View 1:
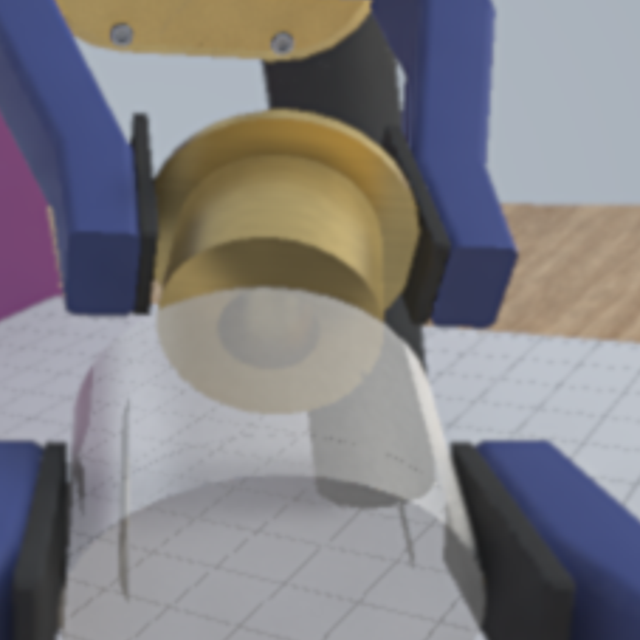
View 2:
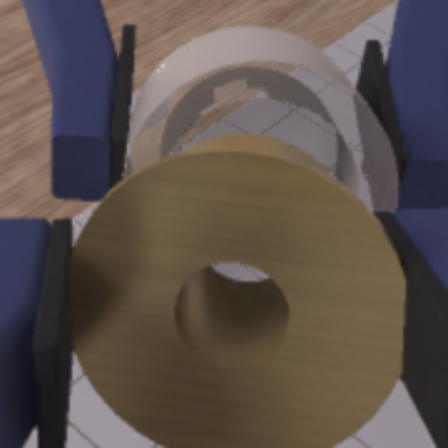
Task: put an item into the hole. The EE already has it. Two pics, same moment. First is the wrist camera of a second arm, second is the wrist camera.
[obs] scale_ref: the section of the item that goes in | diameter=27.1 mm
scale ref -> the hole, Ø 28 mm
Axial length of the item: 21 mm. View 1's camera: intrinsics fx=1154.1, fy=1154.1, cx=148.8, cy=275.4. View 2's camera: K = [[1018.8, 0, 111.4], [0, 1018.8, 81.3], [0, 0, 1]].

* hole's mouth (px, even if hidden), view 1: [251, 428]
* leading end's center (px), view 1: [268, 330]
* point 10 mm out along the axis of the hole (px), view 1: [245, 367]
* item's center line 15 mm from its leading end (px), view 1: [275, 258]
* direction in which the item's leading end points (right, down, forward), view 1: [-0.14, 0.58, -0.80]
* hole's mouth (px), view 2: [259, 194]
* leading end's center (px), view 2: [246, 236]
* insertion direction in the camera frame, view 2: [0.05, -0.24, 0.97]
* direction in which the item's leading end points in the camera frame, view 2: [0.20, -0.25, 0.95]
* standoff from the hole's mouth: 16 mm
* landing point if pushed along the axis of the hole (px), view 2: [237, 191]
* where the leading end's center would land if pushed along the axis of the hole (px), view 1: [280, 427]
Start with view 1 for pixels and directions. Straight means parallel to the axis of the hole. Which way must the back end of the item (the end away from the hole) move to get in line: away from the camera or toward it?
Toward it
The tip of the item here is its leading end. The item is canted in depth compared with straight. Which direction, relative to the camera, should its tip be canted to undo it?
Away from the camera
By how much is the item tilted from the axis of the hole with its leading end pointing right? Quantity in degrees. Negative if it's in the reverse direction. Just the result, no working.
-8
